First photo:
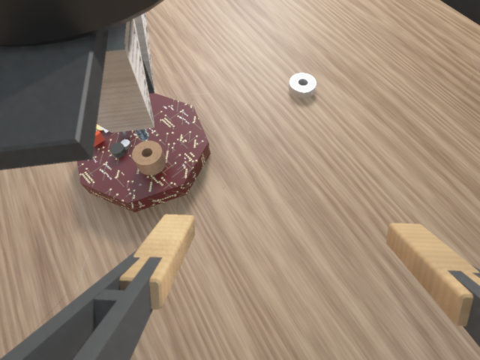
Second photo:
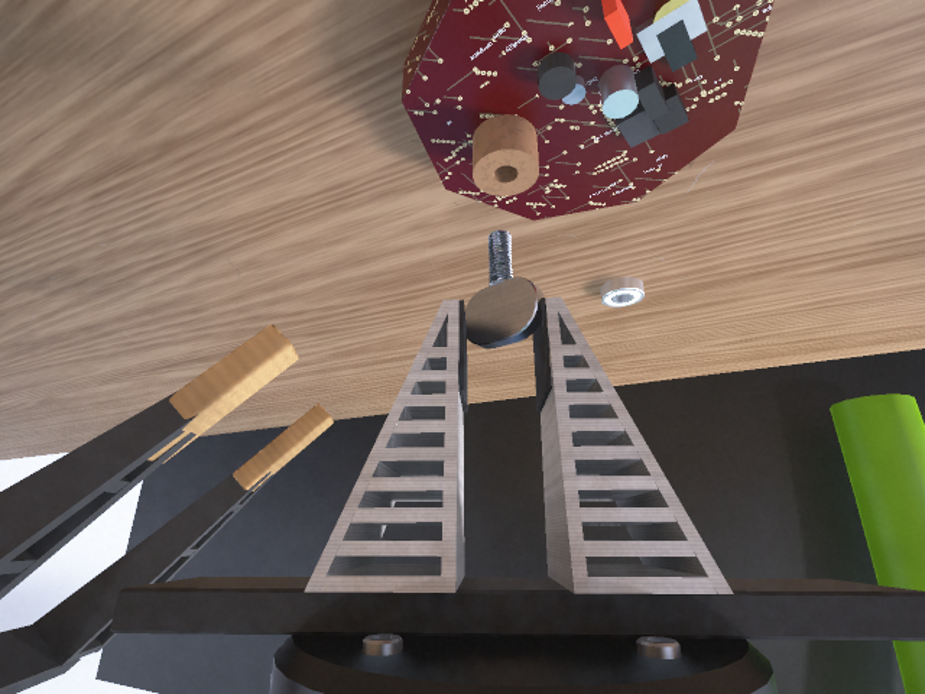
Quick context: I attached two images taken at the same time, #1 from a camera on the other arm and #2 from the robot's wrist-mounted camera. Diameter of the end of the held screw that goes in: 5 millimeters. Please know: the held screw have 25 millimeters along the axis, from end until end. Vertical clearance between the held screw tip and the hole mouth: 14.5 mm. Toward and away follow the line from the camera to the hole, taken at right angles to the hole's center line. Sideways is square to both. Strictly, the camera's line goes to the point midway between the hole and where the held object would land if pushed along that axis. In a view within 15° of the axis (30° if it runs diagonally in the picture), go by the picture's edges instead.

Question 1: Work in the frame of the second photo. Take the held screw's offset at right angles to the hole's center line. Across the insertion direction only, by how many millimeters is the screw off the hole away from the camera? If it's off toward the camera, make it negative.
+2 mm
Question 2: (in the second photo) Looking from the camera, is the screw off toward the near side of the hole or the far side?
Far side
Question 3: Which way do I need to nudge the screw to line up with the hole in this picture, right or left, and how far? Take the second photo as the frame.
Right, 2 mm
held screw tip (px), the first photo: [143, 137]
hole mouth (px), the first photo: [147, 152]
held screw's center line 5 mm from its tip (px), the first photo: [140, 130]
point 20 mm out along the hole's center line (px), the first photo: [134, 126]
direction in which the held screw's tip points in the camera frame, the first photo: [0.02, 0.49, 0.87]
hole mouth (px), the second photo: [505, 174]
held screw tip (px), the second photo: [499, 235]
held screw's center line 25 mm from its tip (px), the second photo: [502, 342]
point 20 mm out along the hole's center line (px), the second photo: [509, 250]
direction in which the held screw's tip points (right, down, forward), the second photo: [0.01, -0.93, 0.36]
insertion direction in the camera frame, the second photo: [0.00, -0.93, 0.36]
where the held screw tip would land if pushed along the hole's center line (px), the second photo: [497, 182]
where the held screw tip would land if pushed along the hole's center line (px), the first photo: [152, 154]
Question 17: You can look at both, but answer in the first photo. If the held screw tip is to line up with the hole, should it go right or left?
left
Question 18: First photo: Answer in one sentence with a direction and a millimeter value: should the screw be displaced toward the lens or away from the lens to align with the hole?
It should be displaced 3 mm away from the lens.
